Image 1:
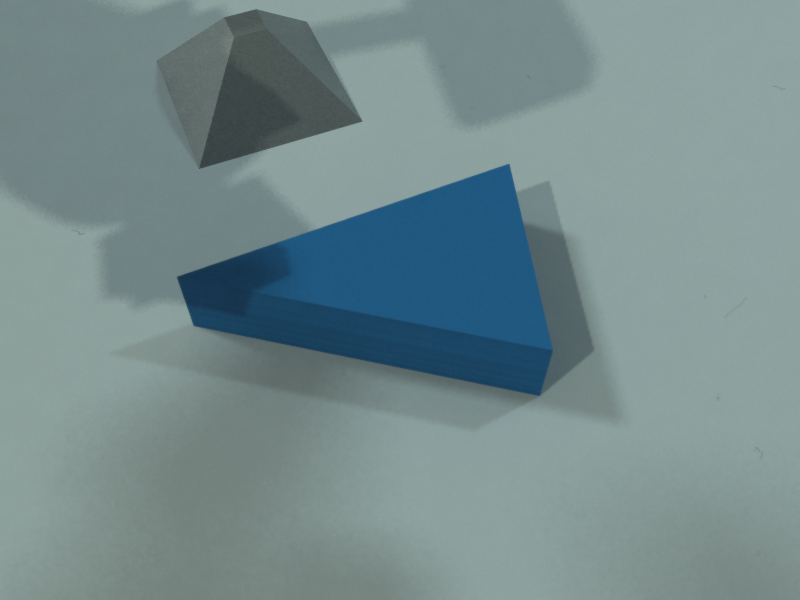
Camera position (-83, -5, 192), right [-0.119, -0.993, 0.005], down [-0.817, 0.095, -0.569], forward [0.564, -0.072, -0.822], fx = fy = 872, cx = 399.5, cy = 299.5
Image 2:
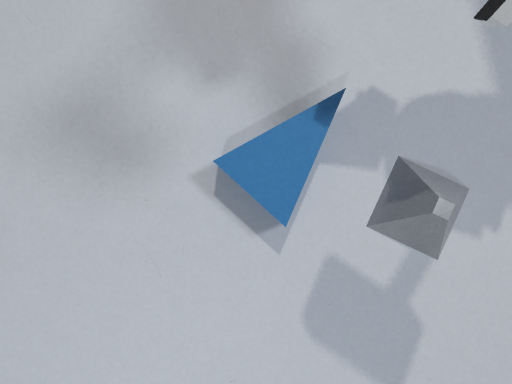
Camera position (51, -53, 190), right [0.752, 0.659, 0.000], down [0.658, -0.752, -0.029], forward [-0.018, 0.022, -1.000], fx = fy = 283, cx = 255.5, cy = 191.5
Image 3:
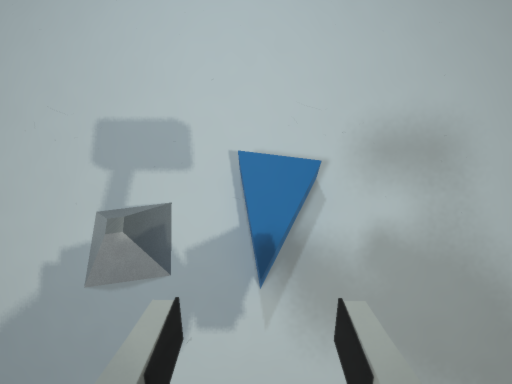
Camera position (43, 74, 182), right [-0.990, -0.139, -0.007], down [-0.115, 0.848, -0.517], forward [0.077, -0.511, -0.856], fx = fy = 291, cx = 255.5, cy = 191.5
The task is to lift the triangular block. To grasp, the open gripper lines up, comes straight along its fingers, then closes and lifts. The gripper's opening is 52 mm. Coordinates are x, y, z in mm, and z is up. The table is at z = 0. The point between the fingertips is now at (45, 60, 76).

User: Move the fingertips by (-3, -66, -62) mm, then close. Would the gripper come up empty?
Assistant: No
